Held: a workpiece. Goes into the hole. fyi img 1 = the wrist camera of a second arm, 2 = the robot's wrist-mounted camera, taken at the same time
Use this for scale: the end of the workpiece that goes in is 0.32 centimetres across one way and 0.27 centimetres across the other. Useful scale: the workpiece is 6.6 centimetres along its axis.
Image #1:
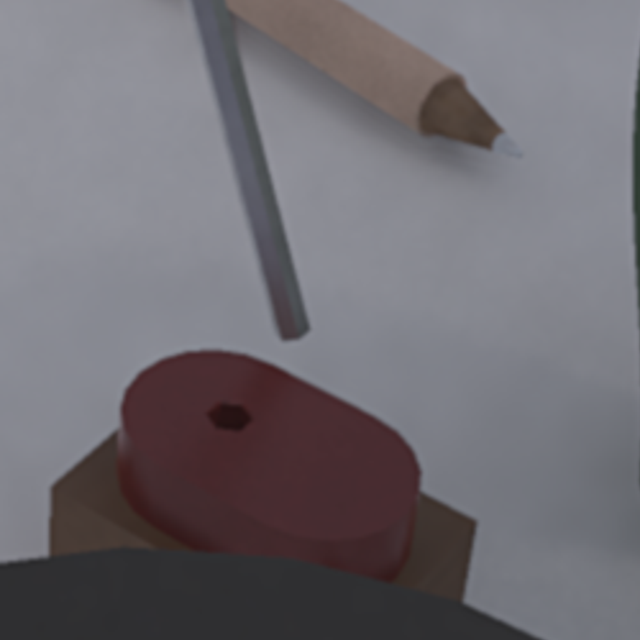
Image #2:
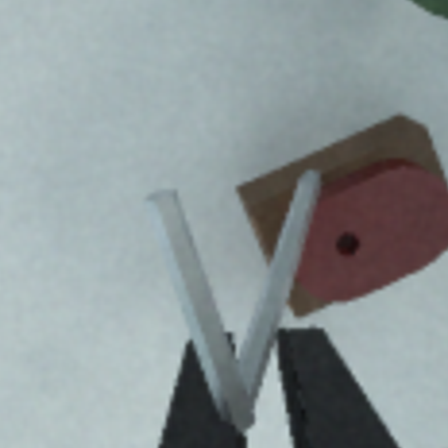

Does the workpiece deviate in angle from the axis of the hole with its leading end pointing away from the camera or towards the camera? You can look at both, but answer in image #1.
towards

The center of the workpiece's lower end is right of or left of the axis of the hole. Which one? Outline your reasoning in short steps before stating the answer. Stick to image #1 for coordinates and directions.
Leading end at (293, 333), hole at (230, 415)
Gap along the axis ≈ 0.6 mm
Pushed straight in, it lands at (292, 339)
Its miss has a component of 55.2 px right
Scale that way ≈ 12.01 px/mm
Offset = 55.2 / 12.01 = 4.6 mm
So: right

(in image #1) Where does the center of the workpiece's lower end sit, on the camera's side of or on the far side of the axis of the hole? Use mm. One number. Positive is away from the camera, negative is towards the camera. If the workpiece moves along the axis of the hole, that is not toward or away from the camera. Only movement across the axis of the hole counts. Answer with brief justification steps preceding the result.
Image #1: leading end at (293, 333), hole at (230, 415)
Image #2: leading end at (311, 179), hole at (348, 244)
Let g be the gap along the axis, d the offset away from image #1's camera, and s the offset to the right in image #1
s ≈ 4.6 mm
In image #1 it looks 7.5 mm out along the axis: 0.74 g + 0.67 d - 0.01 s = 7.5
In image #2 it looks -10.4 mm out along the axis: 0.34 g - 0.93 d - 0.16 s = -10.4
Solving: g = 0.6 mm, d = 10.6 mm
So: +10.6

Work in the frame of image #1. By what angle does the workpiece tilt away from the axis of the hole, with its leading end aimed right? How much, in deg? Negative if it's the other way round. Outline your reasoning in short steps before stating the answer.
Leading end at (293, 333)
30 mm back along its center line: (210, 17)
If it were straight, that would be at (324, 40)
The difference has a component of 116.1 px left
At about 12.68 px/mm, that's 116.1 / 12.68 = 9.2 mm
Its rear end leans asin(9.2 / 30) = 18° that way, so its leading end points right
So: +18
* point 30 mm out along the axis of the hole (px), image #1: (255, 117)
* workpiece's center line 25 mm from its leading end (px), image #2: (289, 247)
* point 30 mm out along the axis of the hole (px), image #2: (407, 304)
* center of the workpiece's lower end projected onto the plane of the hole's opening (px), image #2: (310, 178)
